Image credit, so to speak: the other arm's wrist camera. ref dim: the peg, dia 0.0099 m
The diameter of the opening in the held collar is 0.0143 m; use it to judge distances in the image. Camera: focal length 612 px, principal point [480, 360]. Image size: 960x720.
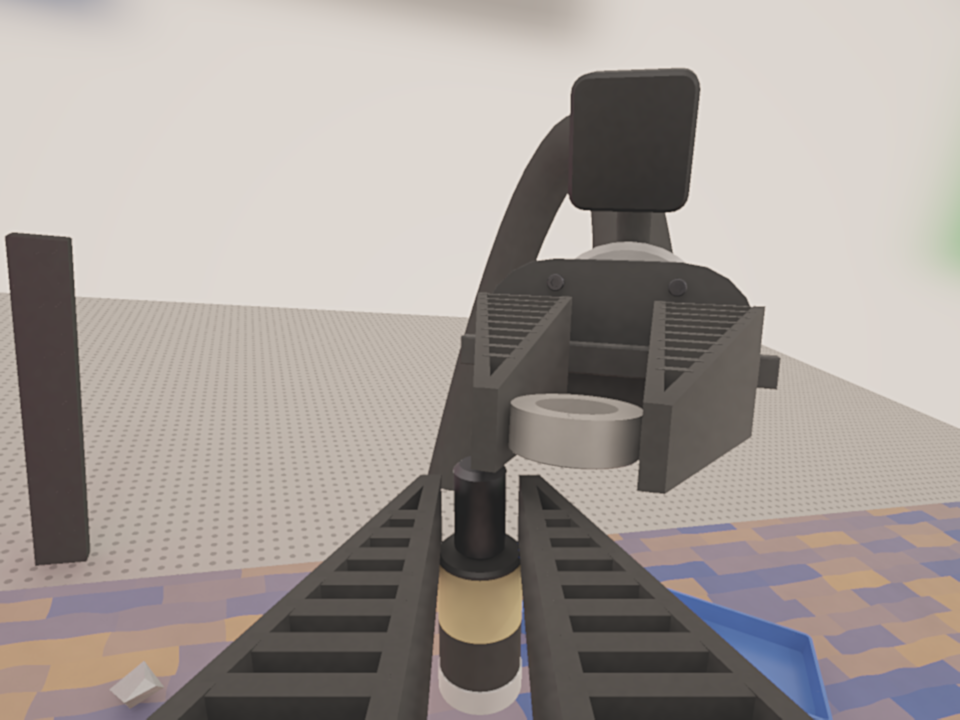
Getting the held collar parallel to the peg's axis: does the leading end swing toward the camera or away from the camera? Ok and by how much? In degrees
9 degrees away
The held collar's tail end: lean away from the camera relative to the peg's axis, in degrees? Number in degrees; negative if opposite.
9
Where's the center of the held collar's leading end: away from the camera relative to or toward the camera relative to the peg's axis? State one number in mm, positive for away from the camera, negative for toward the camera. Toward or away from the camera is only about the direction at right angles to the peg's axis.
-3.1
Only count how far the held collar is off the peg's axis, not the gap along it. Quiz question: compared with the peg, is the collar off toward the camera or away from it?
Toward it
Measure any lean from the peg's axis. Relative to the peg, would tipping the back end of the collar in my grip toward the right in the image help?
No
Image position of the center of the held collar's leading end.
[573, 450]
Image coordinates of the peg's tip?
[479, 463]
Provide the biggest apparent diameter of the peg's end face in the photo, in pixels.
41
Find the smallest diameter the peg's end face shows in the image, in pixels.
18
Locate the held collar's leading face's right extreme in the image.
[639, 455]
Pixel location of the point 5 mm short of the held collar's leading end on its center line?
[575, 422]
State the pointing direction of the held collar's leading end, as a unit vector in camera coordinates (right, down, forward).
[-0.05, 0.99, 0.12]
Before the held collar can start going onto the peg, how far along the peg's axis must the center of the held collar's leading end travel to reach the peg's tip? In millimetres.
4.6 mm
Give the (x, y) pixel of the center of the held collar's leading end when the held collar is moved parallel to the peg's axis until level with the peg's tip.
[572, 474]
